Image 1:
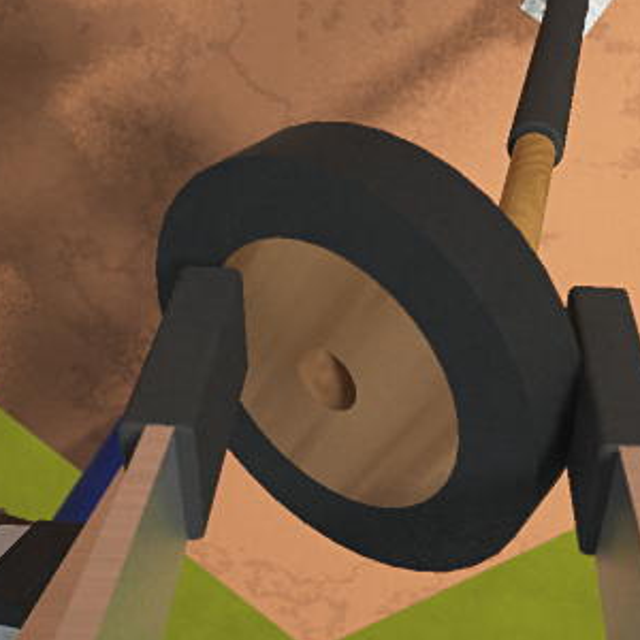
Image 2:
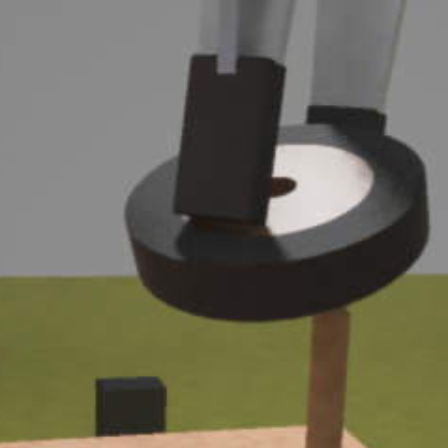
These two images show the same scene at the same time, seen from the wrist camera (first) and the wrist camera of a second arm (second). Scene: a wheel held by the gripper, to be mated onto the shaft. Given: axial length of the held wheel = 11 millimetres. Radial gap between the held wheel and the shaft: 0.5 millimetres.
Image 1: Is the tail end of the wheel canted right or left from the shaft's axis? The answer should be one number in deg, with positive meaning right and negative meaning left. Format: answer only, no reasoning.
-23
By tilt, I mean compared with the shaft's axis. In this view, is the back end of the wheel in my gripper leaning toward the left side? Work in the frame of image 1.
Yes
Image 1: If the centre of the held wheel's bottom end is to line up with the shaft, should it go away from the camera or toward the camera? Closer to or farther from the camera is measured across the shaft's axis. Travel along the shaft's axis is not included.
Away
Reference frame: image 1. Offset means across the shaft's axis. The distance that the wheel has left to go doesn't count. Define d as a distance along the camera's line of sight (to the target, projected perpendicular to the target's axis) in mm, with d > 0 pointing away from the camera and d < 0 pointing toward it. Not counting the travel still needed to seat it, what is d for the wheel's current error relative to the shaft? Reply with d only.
-2.6
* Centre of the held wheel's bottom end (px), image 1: [385, 329]
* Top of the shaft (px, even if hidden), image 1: [497, 315]
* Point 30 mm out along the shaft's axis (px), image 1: [459, 487]
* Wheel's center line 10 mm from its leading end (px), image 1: [331, 375]
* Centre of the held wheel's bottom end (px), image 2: [282, 243]
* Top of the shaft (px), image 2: [332, 306]
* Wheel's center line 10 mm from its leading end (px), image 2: [274, 192]
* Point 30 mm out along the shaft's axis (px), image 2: [342, 141]
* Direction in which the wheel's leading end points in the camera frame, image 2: [0.13, 0.80, 0.58]
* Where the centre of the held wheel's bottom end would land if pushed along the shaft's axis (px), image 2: [279, 313]
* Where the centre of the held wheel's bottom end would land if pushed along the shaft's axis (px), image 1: [408, 271]
